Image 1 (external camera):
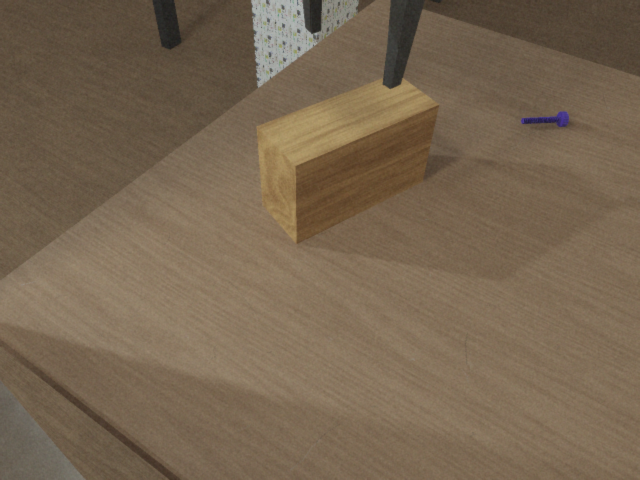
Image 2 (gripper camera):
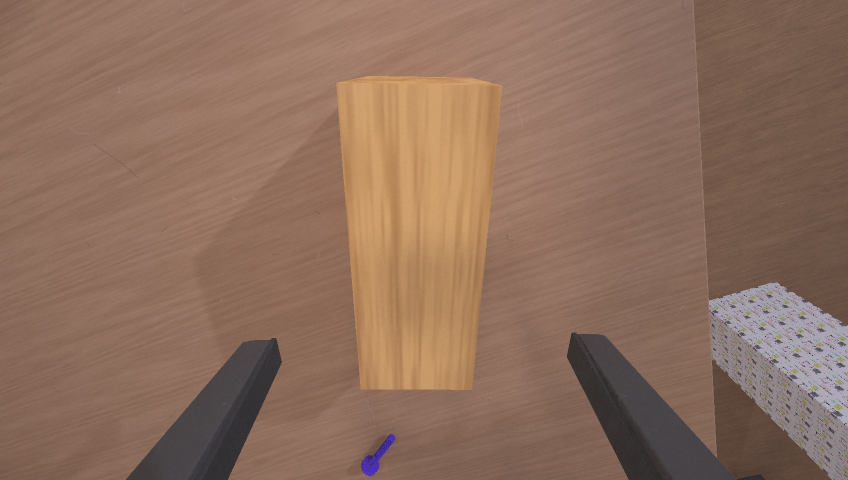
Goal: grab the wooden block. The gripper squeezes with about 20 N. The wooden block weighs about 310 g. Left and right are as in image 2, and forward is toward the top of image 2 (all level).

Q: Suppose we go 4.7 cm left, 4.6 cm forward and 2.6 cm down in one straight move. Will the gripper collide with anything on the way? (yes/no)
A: no
